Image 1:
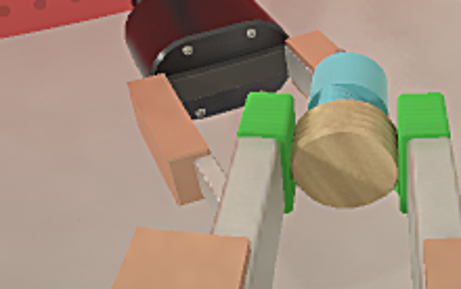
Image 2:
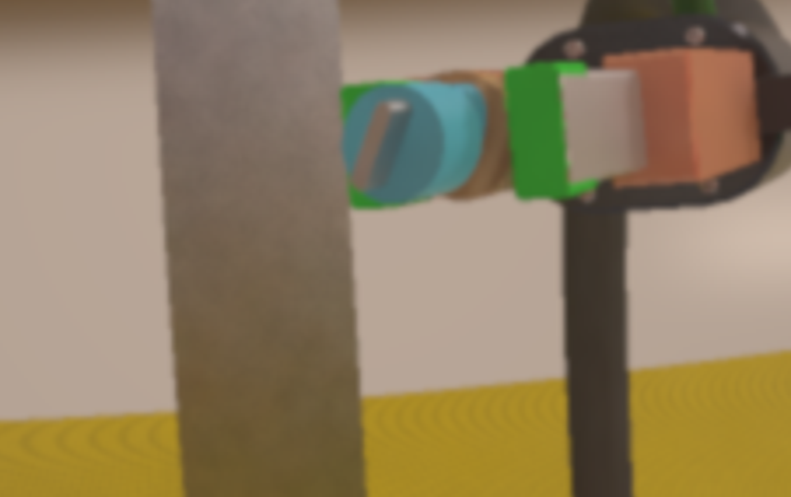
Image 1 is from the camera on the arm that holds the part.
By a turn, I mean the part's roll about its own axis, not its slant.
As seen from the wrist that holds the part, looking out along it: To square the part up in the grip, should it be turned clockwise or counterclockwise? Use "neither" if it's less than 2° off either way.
Clockwise
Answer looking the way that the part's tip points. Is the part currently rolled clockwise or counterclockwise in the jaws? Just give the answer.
Counterclockwise
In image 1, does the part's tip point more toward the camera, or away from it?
Away
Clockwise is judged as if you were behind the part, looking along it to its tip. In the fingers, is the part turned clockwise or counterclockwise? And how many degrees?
Counterclockwise, 28°
